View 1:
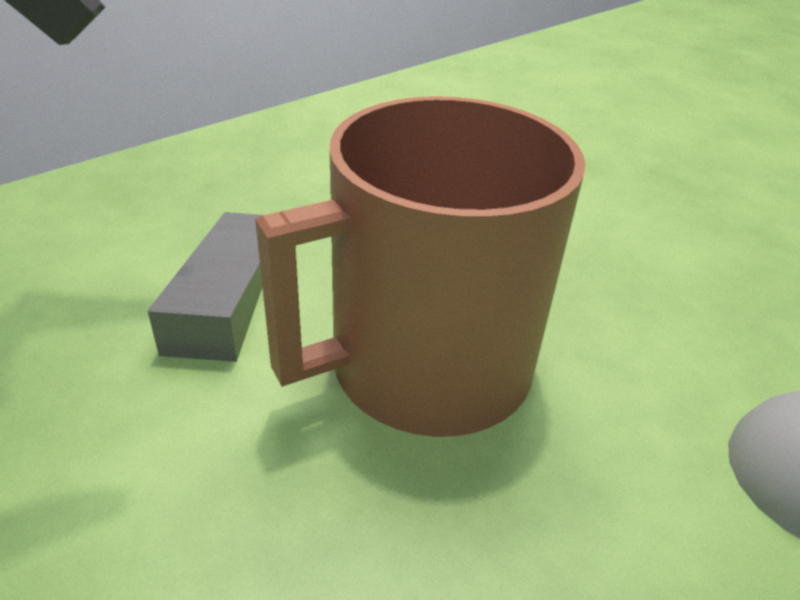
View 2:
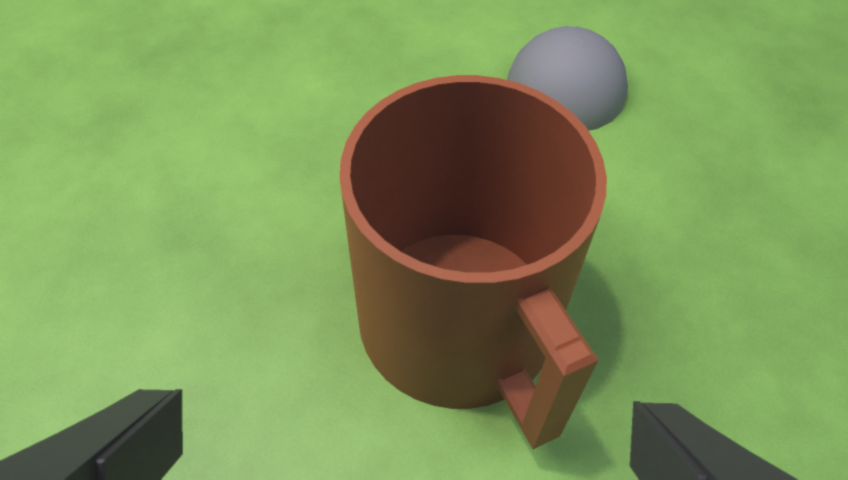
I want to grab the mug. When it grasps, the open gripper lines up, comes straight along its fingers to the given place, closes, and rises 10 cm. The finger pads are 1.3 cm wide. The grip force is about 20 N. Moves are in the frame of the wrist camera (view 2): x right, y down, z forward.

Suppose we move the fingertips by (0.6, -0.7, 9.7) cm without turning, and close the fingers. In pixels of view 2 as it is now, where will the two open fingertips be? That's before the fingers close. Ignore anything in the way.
(299, 327) and (566, 334)

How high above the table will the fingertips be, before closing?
7.1 cm

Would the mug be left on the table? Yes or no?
Yes
